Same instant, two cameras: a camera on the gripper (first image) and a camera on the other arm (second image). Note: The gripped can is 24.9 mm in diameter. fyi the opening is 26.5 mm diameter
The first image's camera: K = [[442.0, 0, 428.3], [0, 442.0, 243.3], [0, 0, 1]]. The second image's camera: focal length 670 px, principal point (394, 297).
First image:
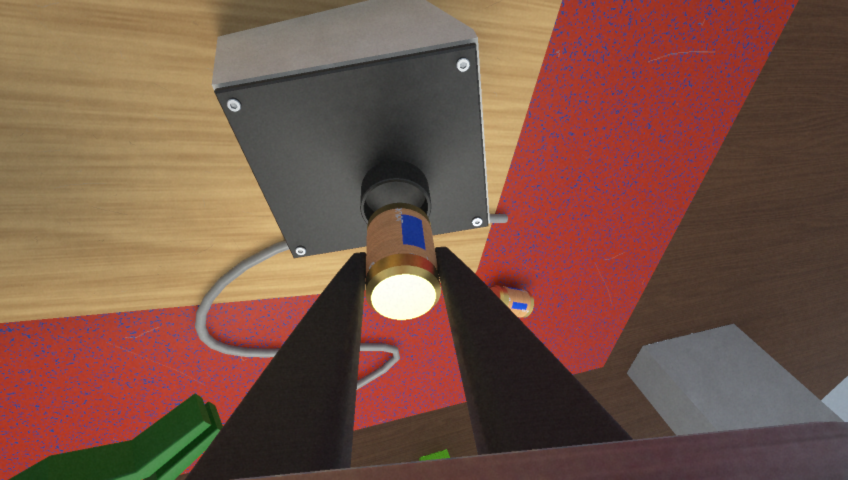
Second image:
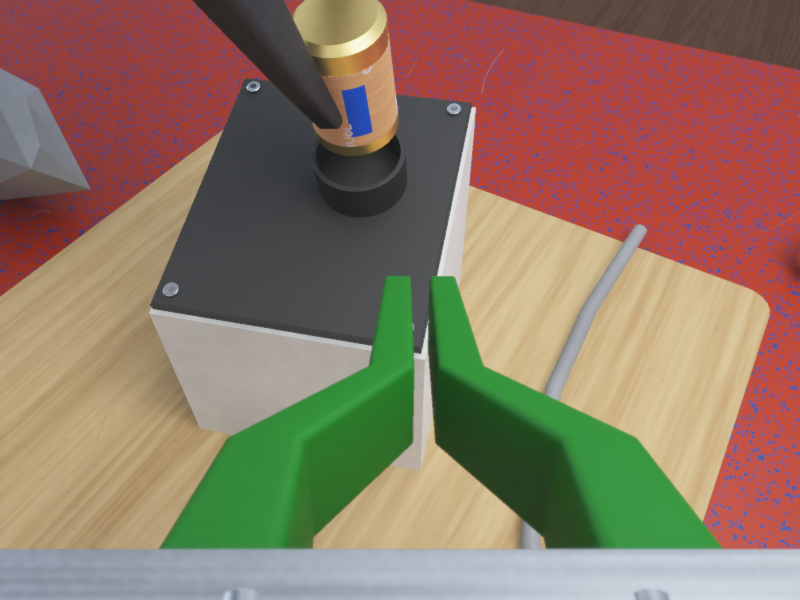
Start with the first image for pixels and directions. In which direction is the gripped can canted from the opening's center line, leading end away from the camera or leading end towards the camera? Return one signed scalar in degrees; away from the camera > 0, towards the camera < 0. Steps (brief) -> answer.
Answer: If it were straight, the gripped can would be seen about 39° from end-on
It's seen about 37° from end-on
Its tail end leans 39 - 37 = 2° towards the camera, so its leading end points away from the camera
Final answer: 2

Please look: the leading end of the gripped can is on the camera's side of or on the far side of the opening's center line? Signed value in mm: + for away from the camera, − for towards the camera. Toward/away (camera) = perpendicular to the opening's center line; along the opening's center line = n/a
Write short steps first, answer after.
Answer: The first image: leading end at (398, 226), opening at (396, 208)
The second image: leading end at (357, 127), opening at (358, 152)
Let g be the gap along the axis, d the offset away from the first image's camera, and s the offset to the right in the first image
s ≈ 0.8 mm
In the first image it looks 6.8 mm out along the axis: 0.6 g + 0.8 d = 6.8
In the second image it looks 7.1 mm out along the axis: 0.65 g - 0.37 d + 0.66 s = 7.1
Solving: g = 10.5 mm, d = 0.6 mm
Final answer: 0.6

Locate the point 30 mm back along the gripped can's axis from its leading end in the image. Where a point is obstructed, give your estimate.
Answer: (402, 278)

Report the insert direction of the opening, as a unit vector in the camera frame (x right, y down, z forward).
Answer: [-0.09, -0.66, 0.75]

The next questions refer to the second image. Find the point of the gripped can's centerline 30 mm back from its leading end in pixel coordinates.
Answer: (341, 46)

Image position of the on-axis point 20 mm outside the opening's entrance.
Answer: (350, 106)

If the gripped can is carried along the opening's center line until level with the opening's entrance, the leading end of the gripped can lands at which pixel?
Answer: (361, 151)

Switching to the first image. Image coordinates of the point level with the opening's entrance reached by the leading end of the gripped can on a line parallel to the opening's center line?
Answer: (398, 210)
